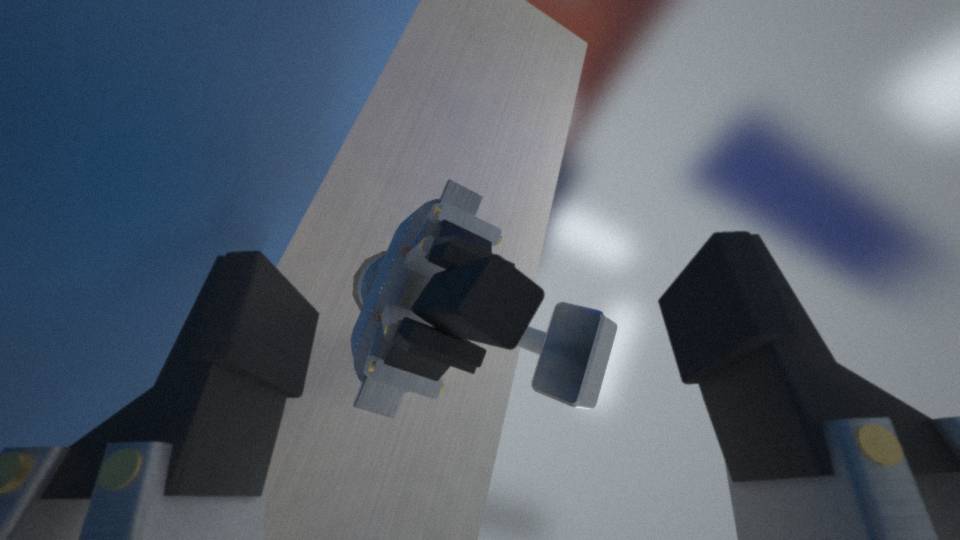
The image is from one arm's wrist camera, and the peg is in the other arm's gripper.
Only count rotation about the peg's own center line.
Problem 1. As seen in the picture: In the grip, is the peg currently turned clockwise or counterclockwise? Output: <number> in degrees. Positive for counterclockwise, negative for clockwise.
-13
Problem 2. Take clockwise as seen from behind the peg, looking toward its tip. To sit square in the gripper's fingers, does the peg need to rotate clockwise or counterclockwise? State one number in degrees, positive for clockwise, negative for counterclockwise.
13
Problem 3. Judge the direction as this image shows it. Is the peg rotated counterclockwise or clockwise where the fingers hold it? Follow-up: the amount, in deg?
Clockwise, 13°
